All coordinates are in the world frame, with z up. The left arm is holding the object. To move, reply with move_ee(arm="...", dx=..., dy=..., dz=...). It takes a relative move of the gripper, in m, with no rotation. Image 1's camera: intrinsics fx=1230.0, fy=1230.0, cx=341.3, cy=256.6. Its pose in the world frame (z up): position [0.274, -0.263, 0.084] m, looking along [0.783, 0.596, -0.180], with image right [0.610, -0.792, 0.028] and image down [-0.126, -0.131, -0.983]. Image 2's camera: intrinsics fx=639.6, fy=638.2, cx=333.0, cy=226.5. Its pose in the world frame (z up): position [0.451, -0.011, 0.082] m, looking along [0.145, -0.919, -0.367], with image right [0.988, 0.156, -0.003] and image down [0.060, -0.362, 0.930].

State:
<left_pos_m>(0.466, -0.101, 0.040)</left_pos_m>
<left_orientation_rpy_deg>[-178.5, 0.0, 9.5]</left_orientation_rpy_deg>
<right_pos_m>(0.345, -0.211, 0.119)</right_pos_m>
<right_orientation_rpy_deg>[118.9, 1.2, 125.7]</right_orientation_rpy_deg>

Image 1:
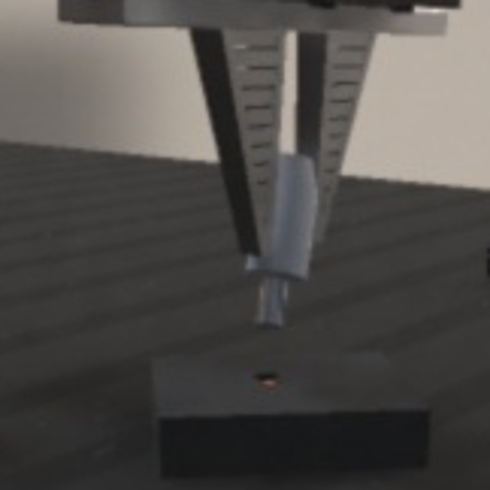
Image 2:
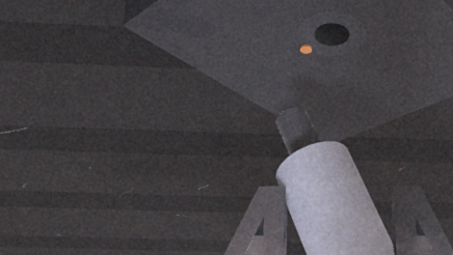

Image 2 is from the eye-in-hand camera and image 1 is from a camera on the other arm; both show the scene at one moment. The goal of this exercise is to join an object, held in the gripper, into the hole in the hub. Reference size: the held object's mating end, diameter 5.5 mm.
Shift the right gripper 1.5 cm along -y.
move_ee(arm="right", dx=0.000, dy=-0.015, dz=0.000)
